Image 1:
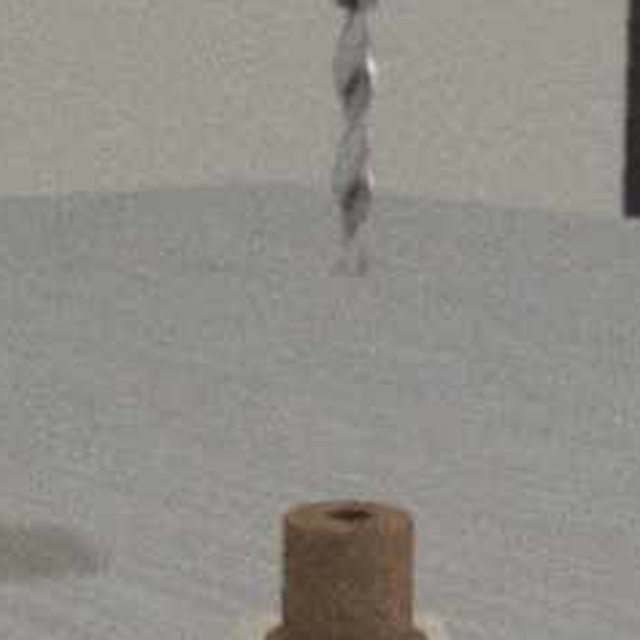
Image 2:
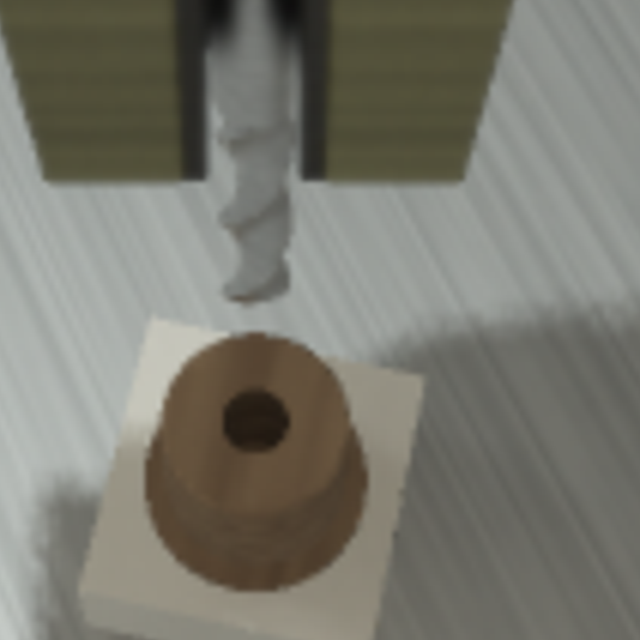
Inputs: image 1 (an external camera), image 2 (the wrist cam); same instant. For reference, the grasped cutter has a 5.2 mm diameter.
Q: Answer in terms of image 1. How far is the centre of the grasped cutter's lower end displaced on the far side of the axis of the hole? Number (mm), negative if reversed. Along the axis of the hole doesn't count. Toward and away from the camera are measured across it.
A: -0.2
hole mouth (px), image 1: (348, 515)
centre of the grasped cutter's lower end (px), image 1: (352, 275)
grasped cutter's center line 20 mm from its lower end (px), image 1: (354, 108)
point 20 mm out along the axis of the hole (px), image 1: (350, 352)
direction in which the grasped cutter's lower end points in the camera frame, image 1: [-0.02, 1.00, 0.10]
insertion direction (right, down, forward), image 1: [-0.01, 1.00, 0.10]
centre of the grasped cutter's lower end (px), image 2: (255, 288)
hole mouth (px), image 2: (255, 421)
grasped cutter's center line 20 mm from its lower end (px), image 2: (254, 173)
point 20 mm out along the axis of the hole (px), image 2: (255, 336)
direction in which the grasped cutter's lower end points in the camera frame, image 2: [0.00, 0.49, 0.87]
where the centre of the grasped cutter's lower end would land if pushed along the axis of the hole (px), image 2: (255, 419)
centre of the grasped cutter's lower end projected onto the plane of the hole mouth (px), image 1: (348, 515)
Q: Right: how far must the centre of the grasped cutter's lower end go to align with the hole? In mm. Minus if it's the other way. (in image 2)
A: 0.0
